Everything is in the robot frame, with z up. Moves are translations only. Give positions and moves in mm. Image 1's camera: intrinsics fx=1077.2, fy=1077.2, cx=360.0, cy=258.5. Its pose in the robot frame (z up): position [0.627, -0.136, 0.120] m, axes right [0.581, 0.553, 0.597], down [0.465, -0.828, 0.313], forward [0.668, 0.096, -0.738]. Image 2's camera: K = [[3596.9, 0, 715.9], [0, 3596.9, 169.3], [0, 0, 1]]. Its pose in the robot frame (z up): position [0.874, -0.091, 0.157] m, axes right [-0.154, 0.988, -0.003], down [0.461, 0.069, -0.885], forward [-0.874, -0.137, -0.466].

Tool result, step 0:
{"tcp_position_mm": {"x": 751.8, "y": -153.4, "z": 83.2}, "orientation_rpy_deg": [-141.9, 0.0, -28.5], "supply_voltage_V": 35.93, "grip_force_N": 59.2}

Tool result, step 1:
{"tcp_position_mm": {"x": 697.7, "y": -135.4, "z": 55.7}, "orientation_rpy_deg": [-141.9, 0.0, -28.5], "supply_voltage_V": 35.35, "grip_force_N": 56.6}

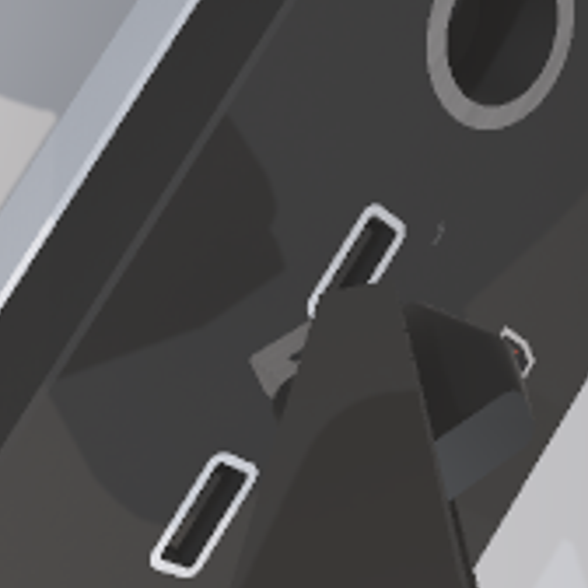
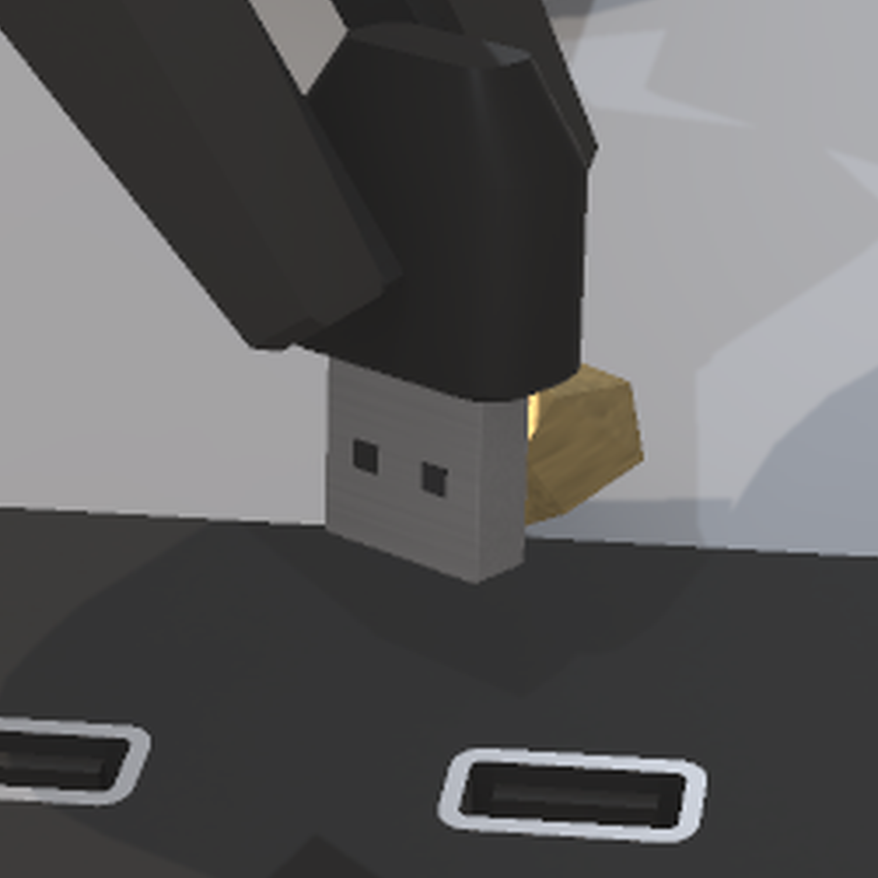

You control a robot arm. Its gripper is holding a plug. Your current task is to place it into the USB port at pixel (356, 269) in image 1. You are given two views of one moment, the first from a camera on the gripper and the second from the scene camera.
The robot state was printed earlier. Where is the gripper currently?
{"x": 697.7, "y": -135.4, "z": 55.7}
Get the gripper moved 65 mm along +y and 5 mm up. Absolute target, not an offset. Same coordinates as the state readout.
{"x": 697.7, "y": -70.4, "z": 60.7}
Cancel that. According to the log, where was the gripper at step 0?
{"x": 751.8, "y": -153.4, "z": 83.2}
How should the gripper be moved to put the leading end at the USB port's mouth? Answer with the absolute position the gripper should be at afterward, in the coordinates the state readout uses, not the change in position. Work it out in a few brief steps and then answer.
Now at {"x": 697.7, "y": -135.4, "z": 55.7}
Move by {"x": 9.1, "y": 10.6, "z": -9.9}
x: 697.7 + 9.1 = 706.8
y: -135.4 + 10.6 = -124.8
z: 55.7 - 9.9 = 45.8
Final answer: {"x": 706.8, "y": -124.8, "z": 45.8}
